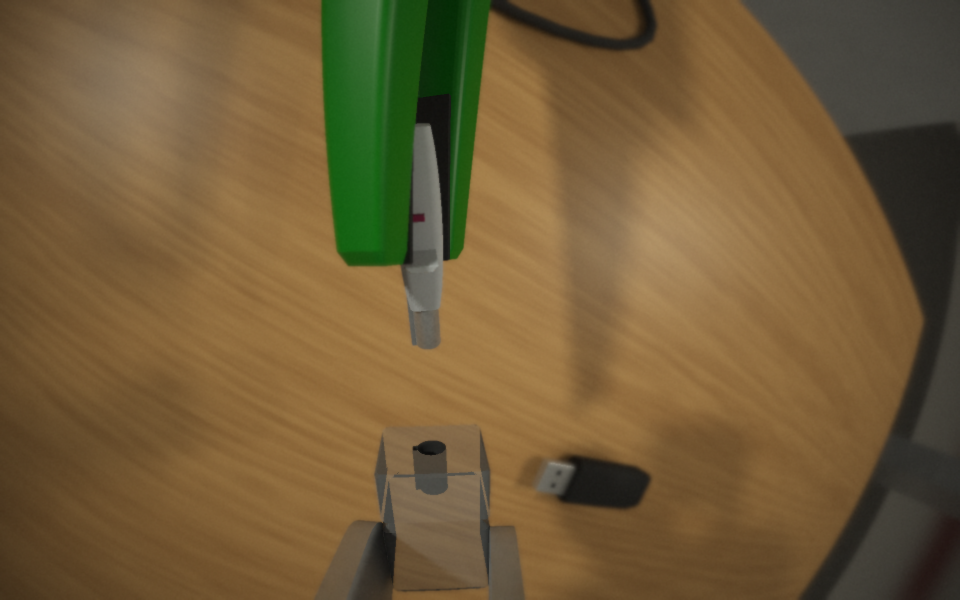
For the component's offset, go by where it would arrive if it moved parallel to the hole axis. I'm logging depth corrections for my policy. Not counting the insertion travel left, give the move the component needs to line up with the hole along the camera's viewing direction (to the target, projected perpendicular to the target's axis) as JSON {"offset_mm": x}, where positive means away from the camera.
{"offset_mm": -10.0}
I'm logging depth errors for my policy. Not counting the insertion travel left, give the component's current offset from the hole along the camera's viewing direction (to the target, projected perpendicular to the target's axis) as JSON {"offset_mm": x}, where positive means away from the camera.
{"offset_mm": 10.0}
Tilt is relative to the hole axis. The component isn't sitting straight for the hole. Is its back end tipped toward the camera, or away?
Toward
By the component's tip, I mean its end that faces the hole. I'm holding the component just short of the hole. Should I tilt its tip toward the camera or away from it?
Toward the camera.
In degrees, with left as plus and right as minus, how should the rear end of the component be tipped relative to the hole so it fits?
-3°
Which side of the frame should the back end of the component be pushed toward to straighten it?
Right
